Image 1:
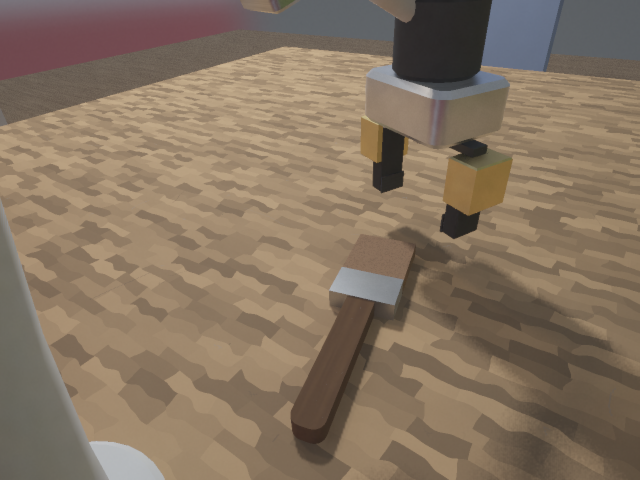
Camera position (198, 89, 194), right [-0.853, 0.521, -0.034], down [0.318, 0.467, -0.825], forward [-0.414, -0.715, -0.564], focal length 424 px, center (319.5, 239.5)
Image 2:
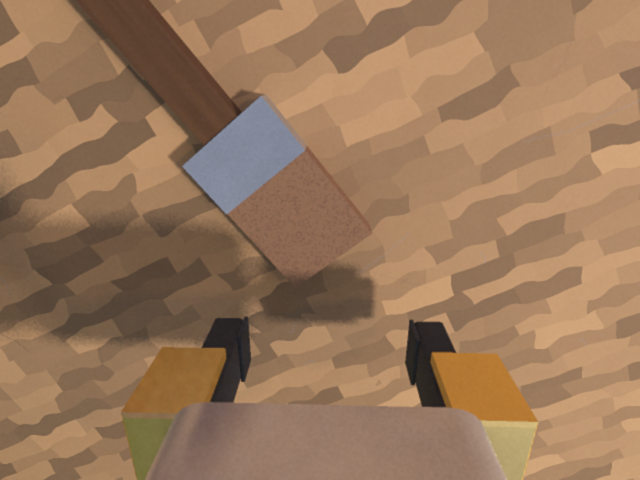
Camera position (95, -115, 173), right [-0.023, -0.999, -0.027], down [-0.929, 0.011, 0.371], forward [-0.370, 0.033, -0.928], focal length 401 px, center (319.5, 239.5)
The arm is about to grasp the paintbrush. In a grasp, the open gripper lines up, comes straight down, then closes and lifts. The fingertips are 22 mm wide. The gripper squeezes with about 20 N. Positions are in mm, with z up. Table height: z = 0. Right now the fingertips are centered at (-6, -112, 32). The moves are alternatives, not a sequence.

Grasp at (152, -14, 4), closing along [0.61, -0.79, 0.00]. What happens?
It's held firmly, and lifts cleanly.

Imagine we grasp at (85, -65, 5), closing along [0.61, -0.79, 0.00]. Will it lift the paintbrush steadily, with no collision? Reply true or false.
true

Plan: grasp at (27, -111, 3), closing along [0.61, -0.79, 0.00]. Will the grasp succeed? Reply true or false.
true
